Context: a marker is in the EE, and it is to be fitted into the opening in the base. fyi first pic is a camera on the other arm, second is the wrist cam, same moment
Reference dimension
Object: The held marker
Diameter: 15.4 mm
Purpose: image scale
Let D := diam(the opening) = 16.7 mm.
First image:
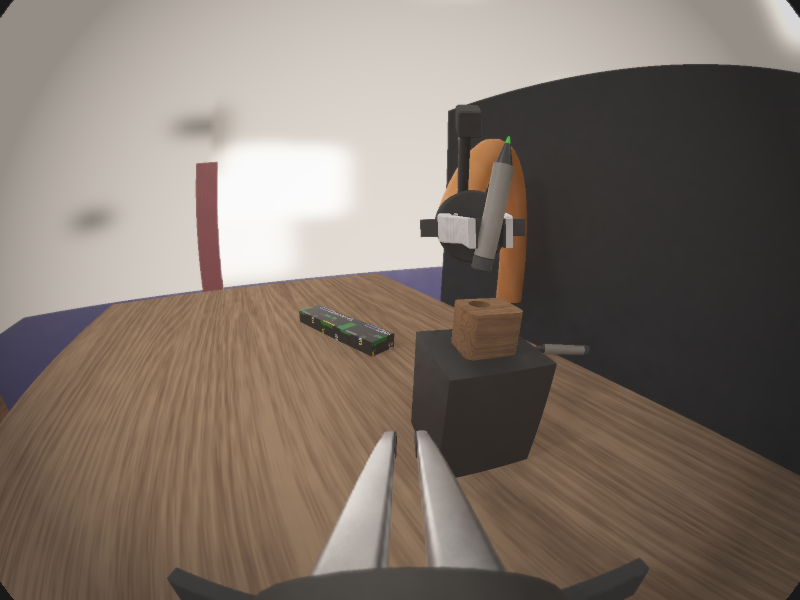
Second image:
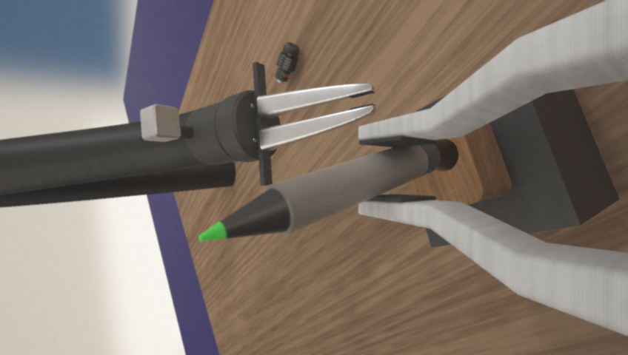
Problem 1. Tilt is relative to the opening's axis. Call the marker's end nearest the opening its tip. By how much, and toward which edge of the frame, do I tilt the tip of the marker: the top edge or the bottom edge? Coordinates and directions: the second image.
9° toward the bottom edge
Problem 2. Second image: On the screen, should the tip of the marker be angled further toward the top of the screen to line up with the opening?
No
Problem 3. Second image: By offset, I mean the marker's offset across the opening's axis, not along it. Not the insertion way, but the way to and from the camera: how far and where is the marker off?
5.8 mm too close to the camera
